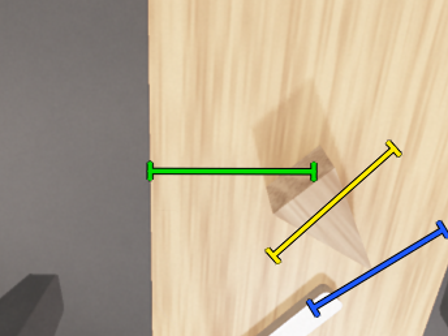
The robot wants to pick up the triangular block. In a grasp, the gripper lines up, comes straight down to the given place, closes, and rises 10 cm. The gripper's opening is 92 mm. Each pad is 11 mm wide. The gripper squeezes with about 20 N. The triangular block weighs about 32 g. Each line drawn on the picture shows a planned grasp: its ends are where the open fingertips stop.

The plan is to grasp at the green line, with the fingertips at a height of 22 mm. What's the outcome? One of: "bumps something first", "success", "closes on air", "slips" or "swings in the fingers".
bumps something first
